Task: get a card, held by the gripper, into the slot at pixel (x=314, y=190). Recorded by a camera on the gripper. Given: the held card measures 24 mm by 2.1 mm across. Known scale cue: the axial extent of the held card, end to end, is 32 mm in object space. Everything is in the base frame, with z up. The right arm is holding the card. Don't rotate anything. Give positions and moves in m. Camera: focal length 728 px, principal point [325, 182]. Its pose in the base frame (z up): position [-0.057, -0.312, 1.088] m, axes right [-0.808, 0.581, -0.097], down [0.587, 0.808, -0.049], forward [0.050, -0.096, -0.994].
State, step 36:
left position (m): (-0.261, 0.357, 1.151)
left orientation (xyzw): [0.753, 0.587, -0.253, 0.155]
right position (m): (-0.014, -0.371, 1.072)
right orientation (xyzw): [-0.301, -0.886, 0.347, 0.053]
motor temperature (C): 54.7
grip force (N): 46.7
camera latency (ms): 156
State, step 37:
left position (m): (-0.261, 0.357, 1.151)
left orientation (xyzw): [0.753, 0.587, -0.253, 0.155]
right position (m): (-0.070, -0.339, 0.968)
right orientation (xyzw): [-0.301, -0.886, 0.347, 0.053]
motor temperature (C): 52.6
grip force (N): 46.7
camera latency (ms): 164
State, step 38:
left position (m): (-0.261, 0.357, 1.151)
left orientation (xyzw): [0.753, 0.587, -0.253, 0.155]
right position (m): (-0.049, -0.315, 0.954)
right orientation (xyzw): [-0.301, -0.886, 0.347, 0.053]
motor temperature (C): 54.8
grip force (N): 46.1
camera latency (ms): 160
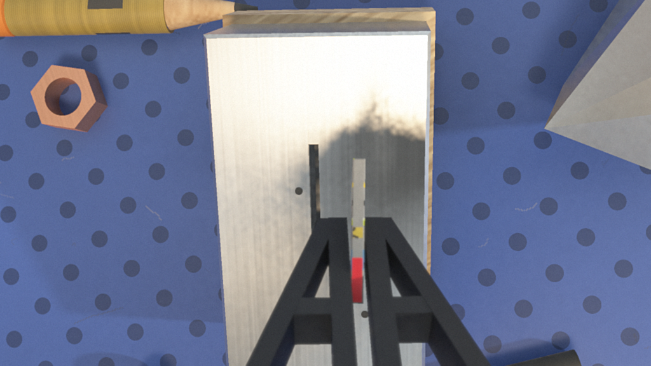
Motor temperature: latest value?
54.8 C
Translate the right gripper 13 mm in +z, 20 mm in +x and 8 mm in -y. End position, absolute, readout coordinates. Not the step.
(-0.029, -0.323, 0.967)
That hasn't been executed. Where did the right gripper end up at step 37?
(-0.070, -0.339, 0.968)
